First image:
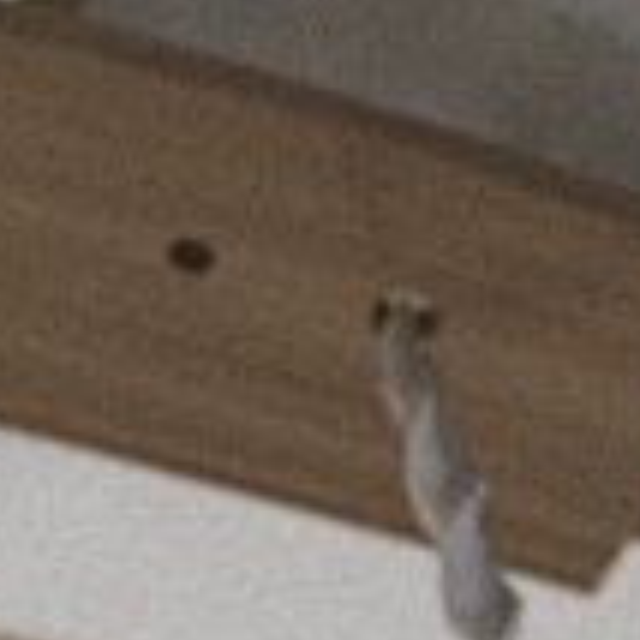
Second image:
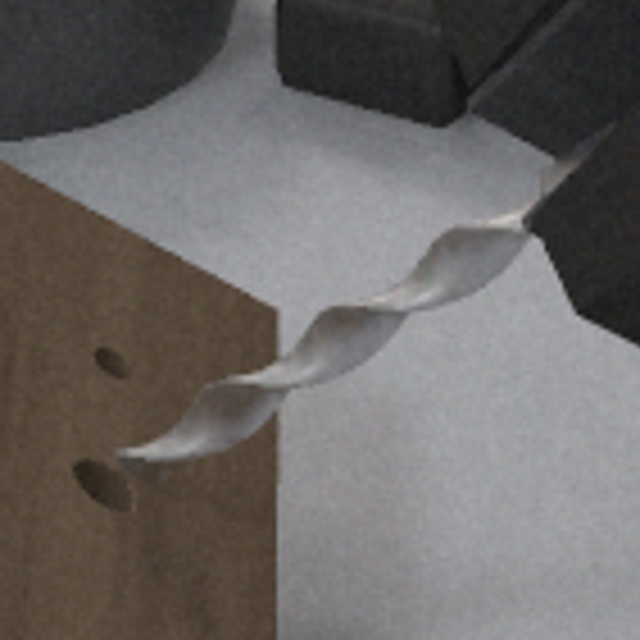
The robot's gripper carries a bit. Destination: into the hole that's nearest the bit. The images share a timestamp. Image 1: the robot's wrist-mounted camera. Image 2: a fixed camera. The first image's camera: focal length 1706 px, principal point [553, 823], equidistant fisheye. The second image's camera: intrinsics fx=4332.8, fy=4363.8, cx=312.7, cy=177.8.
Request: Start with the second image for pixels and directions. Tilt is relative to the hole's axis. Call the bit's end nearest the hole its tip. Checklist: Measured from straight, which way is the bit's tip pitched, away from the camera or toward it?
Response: The tip is pitched 9° away from the camera.

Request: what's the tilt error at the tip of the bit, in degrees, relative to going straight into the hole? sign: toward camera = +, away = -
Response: -9°

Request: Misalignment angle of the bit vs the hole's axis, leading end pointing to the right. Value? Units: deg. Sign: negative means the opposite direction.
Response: -17

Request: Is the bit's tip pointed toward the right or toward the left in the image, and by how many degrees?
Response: Toward the left, 17°

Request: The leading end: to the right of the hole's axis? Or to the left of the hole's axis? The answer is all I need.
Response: right

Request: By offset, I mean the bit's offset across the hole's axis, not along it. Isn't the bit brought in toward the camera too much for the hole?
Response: No
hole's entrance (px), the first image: [404, 320]
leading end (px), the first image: [400, 325]
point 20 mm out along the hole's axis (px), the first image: [356, 562]
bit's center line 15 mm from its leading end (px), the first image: [443, 471]
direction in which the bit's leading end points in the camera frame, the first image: [-0.22, -0.75, 0.63]
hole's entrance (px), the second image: [105, 484]
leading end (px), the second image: [139, 468]
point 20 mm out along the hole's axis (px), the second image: [275, 250]
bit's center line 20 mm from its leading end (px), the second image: [366, 321]
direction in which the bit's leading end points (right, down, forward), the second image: [-0.70, 0.47, 0.53]
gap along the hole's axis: 1.9 mm
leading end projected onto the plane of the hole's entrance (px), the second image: [122, 490]
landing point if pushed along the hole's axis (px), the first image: [404, 304]

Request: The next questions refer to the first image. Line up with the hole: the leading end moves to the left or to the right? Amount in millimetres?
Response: 0.2 mm right
